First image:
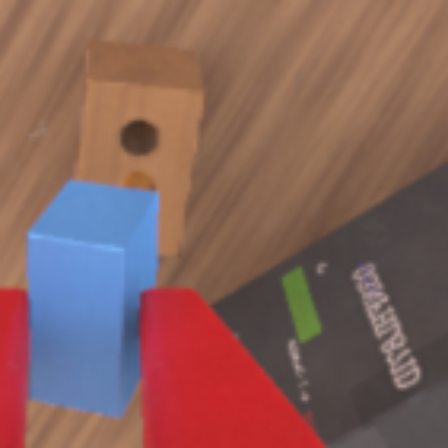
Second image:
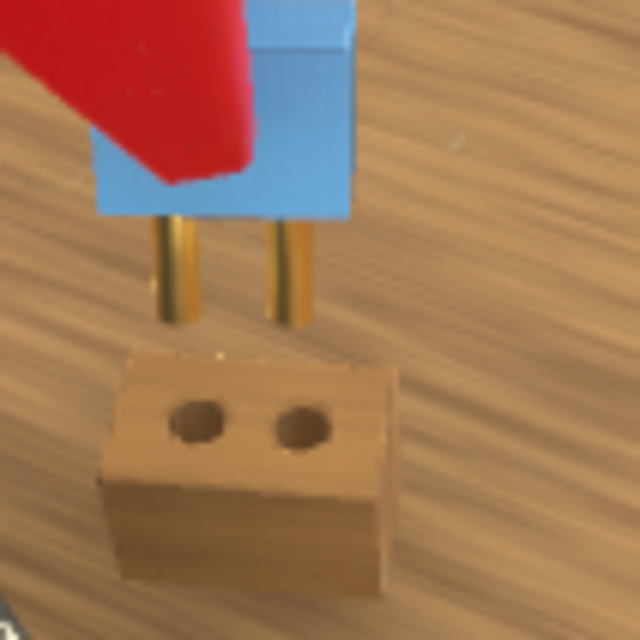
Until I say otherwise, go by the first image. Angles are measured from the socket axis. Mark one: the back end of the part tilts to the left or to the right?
left
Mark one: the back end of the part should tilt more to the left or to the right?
right
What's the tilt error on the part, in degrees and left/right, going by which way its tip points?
17.4° right
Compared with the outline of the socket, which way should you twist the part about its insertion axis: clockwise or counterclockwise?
Twist it clockwise.
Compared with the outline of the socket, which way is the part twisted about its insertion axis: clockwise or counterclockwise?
It's twisted counterclockwise.
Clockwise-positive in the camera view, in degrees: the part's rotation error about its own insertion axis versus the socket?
-6.1°
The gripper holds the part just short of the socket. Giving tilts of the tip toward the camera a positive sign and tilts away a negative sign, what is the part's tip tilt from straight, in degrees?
-3.8°
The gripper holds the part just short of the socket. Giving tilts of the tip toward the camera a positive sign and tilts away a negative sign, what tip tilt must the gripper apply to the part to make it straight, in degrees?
+3.8°
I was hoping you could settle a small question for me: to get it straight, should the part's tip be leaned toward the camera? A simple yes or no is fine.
Yes
